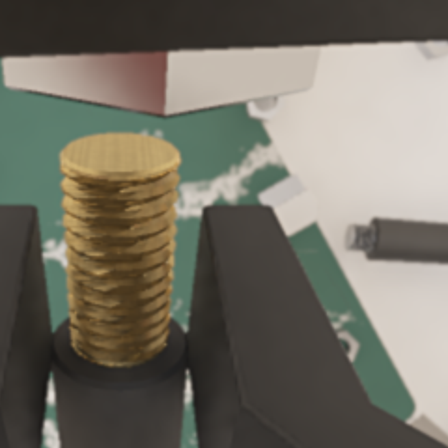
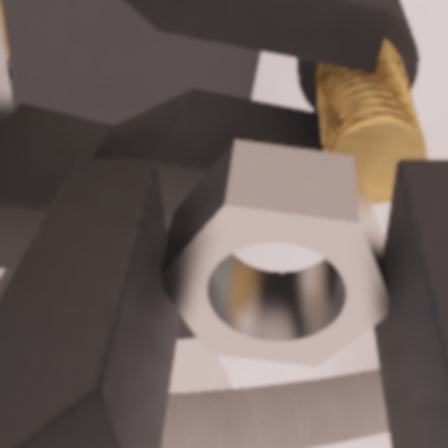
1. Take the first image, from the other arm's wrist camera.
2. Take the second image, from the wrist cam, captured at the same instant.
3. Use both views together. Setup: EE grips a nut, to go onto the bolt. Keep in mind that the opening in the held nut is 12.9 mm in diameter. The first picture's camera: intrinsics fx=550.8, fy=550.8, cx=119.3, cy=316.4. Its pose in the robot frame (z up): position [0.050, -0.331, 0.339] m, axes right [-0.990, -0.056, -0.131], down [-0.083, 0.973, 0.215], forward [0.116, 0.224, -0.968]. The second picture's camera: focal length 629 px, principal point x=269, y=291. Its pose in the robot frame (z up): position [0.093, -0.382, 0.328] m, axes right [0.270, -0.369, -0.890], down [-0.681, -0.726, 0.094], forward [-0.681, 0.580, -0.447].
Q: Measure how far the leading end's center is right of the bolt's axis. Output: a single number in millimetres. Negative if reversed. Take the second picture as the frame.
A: -11.0

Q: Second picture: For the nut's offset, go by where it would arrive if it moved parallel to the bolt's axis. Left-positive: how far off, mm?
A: 11.0 mm

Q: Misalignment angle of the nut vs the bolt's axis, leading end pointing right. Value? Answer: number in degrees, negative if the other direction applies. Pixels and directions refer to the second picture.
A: +2.2
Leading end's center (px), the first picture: x=154, y=68
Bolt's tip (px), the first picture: x=119, y=150
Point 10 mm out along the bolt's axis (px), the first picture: x=119, y=36
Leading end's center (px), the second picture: x=280, y=226
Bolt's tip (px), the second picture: x=376, y=165
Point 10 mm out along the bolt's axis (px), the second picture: x=387, y=220
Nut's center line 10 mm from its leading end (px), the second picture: x=276, y=294
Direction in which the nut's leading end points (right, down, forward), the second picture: [0.05, -0.71, 0.71]
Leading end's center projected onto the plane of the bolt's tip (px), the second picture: x=280, y=173
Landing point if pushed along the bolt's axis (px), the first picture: x=150, y=195

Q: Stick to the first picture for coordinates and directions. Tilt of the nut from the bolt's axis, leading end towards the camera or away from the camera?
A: Away

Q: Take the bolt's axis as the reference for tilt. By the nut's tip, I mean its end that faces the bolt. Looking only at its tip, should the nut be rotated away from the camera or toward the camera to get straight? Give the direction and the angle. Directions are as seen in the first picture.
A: Toward the camera, 2.2°

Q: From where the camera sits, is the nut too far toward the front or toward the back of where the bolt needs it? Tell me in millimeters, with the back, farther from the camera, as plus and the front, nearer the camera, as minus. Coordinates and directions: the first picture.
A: -10.7 mm

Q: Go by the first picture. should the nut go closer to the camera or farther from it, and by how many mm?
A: farther from the camera, 10.7 mm
